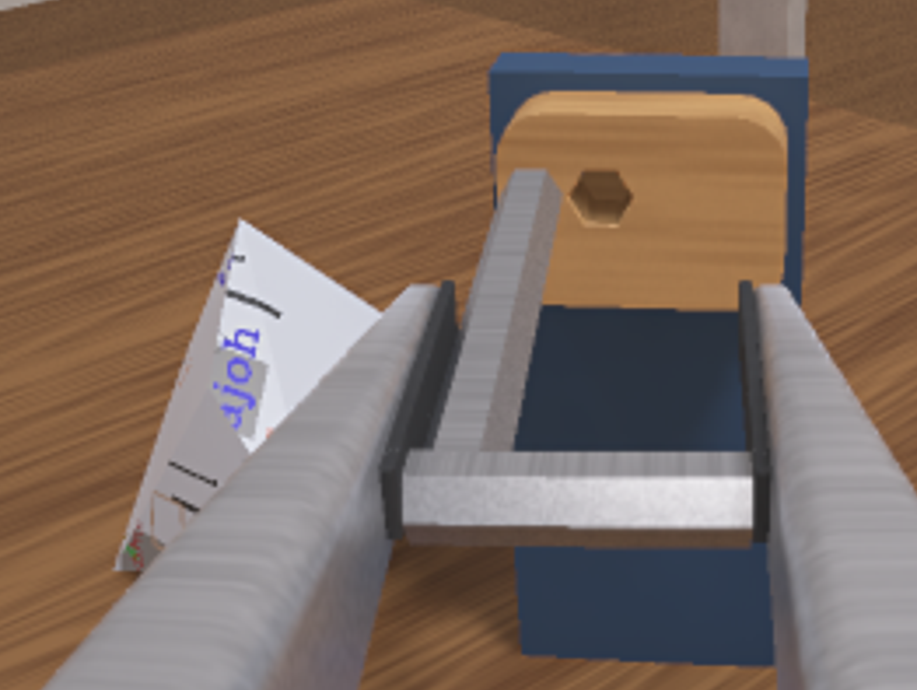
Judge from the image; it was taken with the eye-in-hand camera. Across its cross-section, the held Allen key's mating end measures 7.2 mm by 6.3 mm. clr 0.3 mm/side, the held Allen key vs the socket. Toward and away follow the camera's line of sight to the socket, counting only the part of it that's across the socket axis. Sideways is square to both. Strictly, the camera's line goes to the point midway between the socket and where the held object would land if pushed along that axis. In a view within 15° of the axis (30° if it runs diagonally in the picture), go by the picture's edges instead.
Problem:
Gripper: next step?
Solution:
Tilt the held Allen key's rear end 4° left, pivoting on its leading end. Shift the held Allen key 7.9 mm right and 3.7 mm away from the camera. Then guide it straight in.
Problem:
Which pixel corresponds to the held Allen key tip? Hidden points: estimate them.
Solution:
(531, 193)
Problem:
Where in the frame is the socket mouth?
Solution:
(600, 198)
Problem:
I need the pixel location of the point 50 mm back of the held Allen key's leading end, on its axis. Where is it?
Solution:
(478, 407)
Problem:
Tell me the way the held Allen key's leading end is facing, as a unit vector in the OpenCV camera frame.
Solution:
[0.00, -0.41, 0.91]
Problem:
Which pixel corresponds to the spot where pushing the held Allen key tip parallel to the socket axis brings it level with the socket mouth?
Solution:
(552, 149)
